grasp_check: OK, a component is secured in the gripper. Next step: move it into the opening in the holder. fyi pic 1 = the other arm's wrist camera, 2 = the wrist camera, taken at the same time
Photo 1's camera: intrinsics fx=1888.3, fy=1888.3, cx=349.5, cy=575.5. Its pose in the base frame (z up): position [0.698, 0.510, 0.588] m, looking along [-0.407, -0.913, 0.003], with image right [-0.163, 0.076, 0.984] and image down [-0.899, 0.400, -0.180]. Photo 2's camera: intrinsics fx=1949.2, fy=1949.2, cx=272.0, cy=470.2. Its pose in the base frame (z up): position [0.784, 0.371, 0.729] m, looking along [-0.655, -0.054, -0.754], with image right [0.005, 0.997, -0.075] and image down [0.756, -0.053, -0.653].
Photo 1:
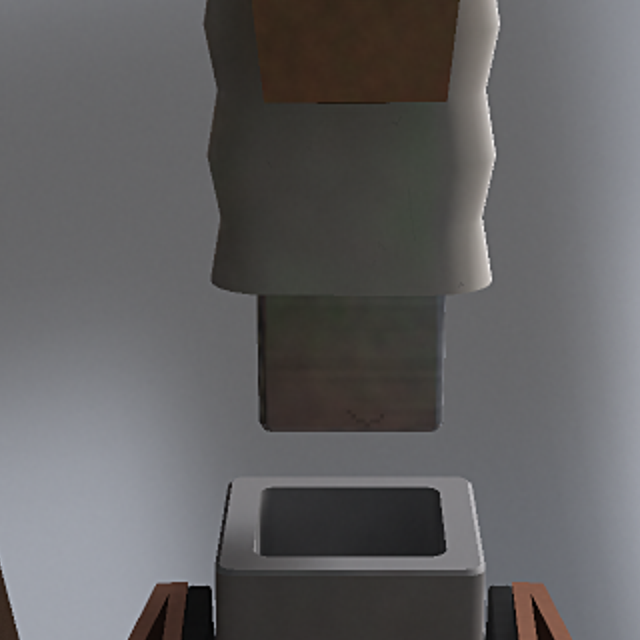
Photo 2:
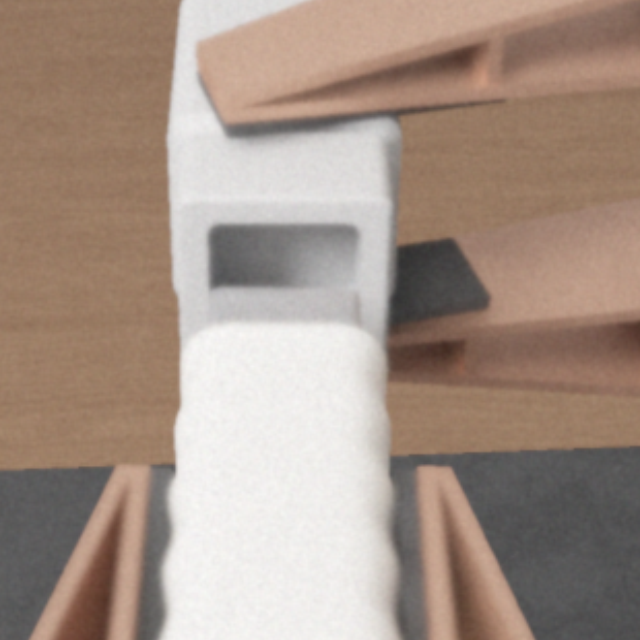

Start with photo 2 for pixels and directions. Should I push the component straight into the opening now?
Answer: Yes. It's lined up and straight, so slide it straight in.

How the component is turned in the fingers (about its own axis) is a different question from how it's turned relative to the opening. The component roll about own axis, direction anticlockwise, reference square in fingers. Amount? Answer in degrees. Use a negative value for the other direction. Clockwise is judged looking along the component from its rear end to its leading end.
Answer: 0
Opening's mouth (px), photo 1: (350, 520)
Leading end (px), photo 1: (351, 404)
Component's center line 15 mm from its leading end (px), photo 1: (351, 223)
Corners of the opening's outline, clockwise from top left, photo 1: (260, 486), (439, 486), (447, 556), (252, 556)
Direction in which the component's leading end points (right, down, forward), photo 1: [0.00, 0.92, 0.40]
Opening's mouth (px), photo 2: (284, 287)
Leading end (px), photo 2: (284, 346)
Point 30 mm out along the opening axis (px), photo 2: (283, 473)
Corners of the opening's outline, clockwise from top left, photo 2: (206, 222), (362, 223), (358, 349), (209, 349)
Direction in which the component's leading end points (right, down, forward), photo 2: [0.01, -0.64, 0.77]
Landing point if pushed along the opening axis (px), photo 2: (284, 287)
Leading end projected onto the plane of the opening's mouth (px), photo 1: (350, 520)

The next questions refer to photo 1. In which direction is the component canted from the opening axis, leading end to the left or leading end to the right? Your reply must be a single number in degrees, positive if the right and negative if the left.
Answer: 0

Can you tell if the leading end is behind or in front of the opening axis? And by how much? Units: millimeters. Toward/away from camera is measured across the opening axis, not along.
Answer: 0 mm
